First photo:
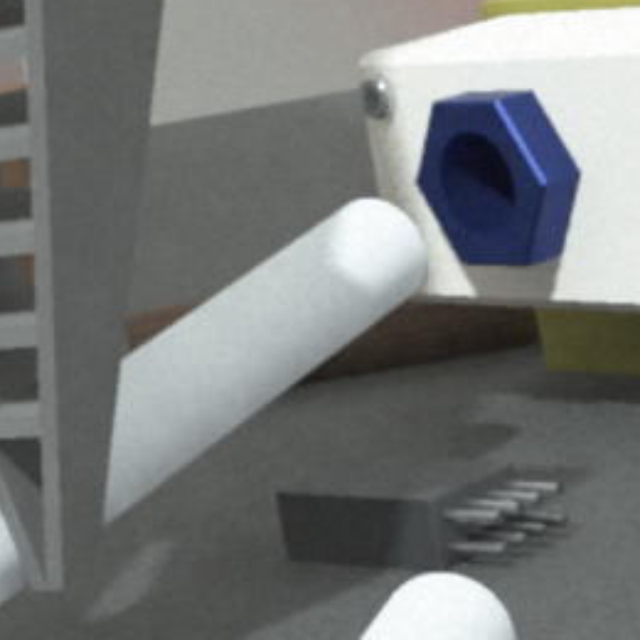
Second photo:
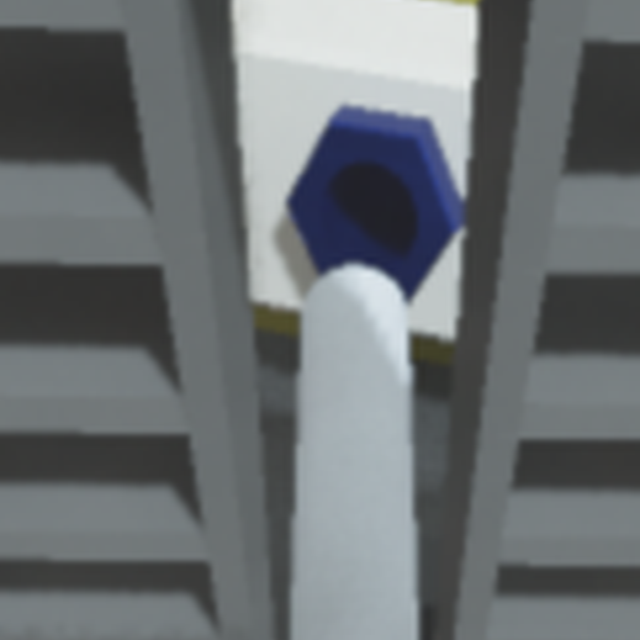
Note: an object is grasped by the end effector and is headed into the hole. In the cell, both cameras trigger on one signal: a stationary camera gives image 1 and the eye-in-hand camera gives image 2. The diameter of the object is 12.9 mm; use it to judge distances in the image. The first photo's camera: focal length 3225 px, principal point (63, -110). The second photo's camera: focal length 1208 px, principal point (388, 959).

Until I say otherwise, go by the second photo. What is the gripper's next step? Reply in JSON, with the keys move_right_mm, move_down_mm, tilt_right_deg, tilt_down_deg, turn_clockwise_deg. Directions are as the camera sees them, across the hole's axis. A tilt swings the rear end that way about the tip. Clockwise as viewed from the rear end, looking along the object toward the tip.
{"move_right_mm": -4.1, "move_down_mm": -3.5, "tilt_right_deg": -16, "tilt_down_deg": -9, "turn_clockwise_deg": 0}
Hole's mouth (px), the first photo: (477, 184)
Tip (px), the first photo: (378, 250)
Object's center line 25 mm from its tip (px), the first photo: (267, 330)
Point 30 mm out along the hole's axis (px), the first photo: (292, 240)
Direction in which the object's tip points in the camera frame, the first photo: [0.57, -0.27, 0.77]
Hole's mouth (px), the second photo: (369, 219)
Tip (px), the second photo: (354, 319)
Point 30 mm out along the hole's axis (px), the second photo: (298, 318)
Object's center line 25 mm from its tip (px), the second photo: (354, 453)
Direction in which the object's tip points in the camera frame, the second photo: [-0.01, -0.87, 0.50]
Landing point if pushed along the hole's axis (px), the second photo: (398, 251)
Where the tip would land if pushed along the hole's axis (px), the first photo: (505, 210)
